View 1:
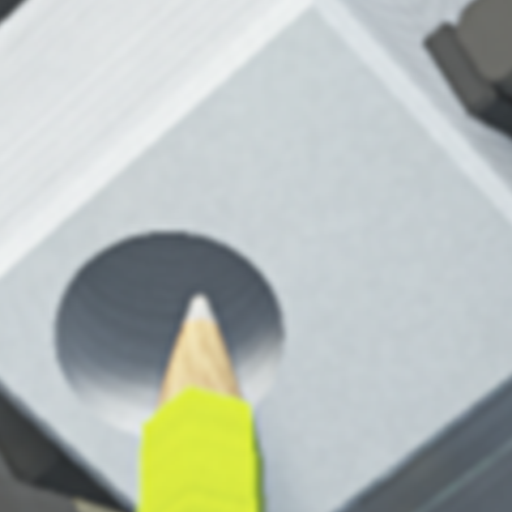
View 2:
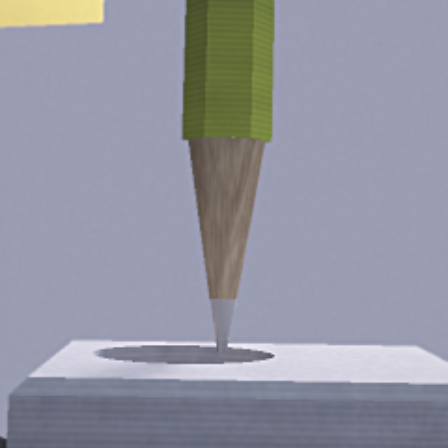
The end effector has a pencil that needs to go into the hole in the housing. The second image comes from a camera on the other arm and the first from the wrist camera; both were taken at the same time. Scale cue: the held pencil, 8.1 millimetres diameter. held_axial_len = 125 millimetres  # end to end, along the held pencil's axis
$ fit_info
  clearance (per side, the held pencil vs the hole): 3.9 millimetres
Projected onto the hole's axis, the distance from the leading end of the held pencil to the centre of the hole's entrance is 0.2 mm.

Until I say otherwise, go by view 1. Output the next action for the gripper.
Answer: It's lined up and straight, so slide it straight in.
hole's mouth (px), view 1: (169, 337)
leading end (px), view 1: (199, 302)
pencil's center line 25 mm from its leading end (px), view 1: (203, 494)
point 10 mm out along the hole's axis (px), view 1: (169, 410)
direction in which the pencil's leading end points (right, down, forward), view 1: [-0.01, -0.63, 0.78]
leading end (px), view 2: (221, 352)
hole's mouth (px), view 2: (183, 353)
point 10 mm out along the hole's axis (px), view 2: (186, 238)
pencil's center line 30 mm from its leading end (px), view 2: (229, 16)
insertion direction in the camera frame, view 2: [-0.02, 0.99, -0.11]
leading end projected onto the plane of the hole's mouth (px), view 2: (221, 353)
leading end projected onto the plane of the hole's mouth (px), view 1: (199, 301)
